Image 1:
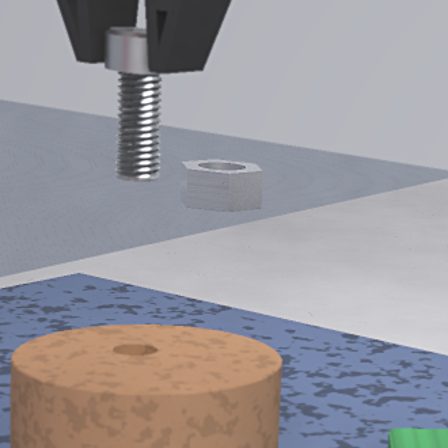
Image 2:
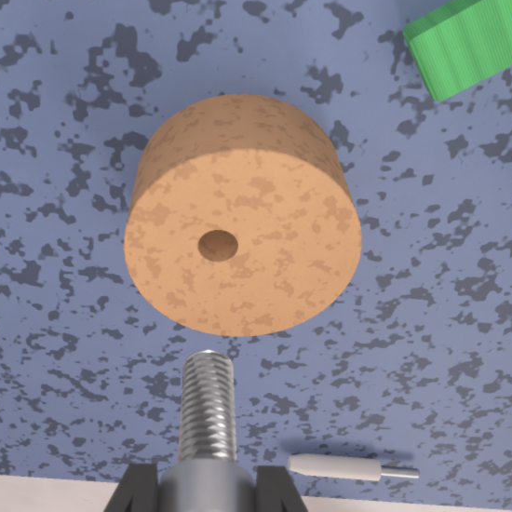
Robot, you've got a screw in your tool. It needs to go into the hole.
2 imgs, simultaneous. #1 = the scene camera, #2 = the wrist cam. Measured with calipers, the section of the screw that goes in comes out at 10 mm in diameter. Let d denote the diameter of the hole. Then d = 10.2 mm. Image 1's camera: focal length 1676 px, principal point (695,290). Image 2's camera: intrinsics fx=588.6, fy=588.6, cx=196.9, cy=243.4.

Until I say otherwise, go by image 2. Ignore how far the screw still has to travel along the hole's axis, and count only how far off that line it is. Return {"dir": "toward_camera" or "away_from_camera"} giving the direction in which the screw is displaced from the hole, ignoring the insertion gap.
{"dir": "toward_camera"}
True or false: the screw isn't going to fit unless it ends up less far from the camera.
False
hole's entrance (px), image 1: (135,349)
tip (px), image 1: (137,177)
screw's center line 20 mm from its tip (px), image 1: (139,92)
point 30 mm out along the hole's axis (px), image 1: (138,225)
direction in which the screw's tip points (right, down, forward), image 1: [-0.10, 0.97, 0.21]
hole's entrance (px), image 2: (218,246)
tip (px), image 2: (208,365)
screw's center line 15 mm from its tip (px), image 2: (207,431)
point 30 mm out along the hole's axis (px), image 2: (218,332)
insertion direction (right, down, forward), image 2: [0.02, -0.61, 0.79]
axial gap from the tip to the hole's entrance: 40.7 mm
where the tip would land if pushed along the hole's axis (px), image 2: (209,239)
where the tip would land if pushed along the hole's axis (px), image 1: (133,346)
